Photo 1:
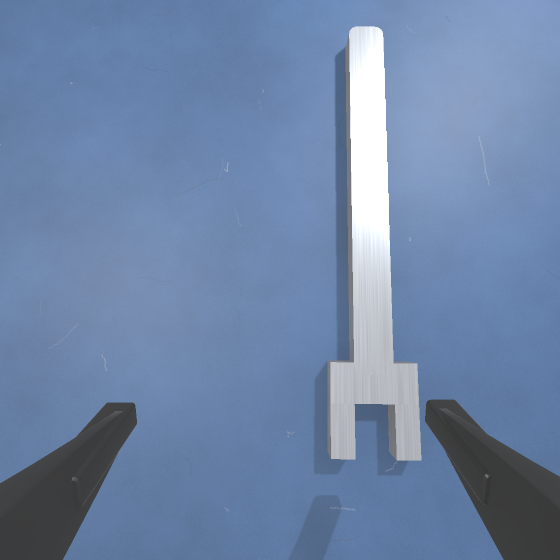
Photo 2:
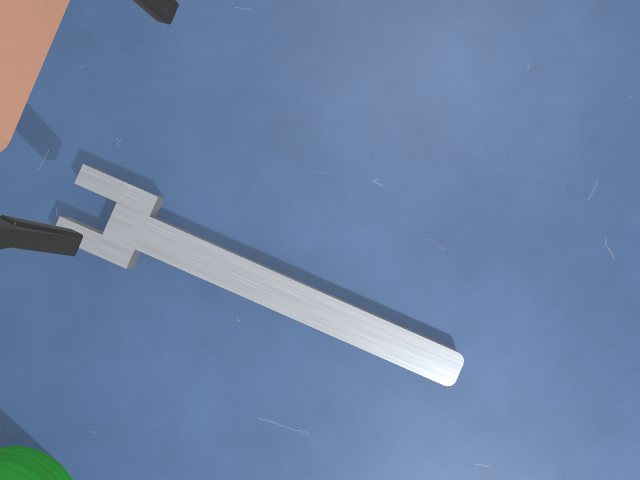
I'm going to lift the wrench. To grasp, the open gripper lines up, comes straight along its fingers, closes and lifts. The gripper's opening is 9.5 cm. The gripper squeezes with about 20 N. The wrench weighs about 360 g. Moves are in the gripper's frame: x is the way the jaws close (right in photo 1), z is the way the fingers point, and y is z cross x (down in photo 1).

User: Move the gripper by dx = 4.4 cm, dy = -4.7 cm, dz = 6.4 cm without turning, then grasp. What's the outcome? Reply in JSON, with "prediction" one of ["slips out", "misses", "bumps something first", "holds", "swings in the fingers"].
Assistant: {"prediction": "holds"}
